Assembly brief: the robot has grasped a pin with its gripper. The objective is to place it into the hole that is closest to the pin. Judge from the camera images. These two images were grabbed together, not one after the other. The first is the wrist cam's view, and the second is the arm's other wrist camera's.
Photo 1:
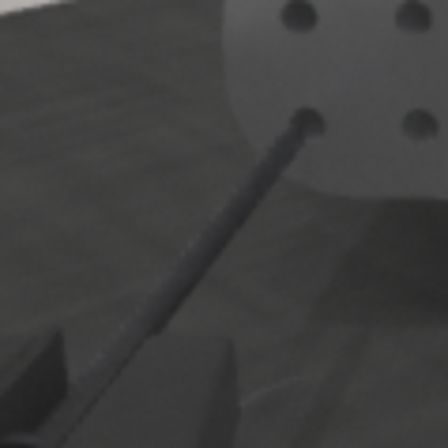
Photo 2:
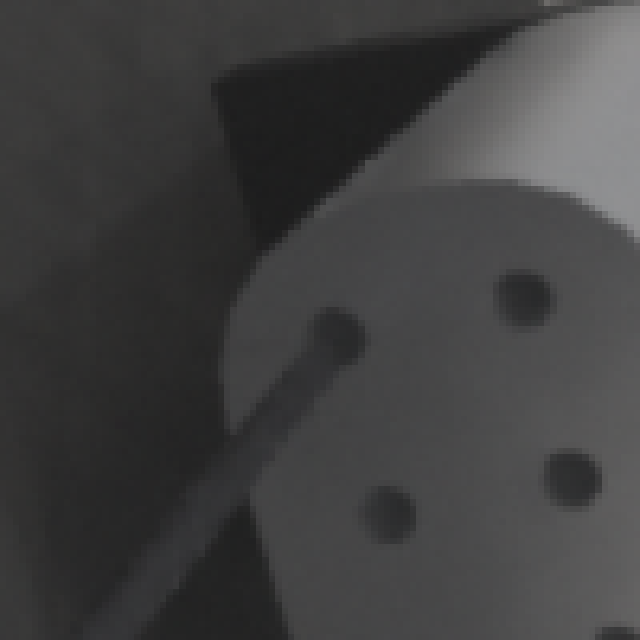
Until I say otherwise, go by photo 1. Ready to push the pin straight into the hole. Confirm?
Not yet. Tilt the pin's tail end 3 deg left, pivoting on its tip. Then guide it straight in.
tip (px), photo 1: [303, 124]
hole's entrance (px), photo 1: [307, 124]
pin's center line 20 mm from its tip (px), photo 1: [237, 207]
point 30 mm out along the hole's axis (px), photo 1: [187, 257]
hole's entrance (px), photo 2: [335, 338]
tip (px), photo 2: [337, 341]
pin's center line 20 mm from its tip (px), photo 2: [224, 482]
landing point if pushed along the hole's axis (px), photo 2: [342, 335]
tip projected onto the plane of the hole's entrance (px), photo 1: [306, 120]
